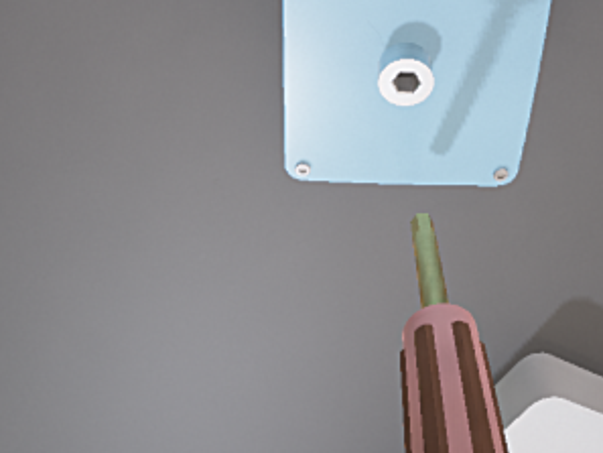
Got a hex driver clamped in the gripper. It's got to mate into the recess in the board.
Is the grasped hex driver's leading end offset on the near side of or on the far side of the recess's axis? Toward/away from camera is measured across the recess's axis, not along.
far side
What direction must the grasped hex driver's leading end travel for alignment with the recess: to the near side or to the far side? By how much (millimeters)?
near side, 41.8 mm
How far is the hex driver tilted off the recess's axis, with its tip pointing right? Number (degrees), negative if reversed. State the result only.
-2.8
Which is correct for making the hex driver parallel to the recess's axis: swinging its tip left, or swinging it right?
right
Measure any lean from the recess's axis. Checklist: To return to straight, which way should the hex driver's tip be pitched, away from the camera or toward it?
The tip should be pitched 16.5° toward the camera.
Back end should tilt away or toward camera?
away
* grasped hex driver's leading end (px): (421, 221)
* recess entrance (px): (406, 83)
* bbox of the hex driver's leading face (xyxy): [410, 212, 432, 230]
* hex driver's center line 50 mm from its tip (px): (438, 325)
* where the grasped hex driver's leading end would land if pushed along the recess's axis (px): (420, 200)
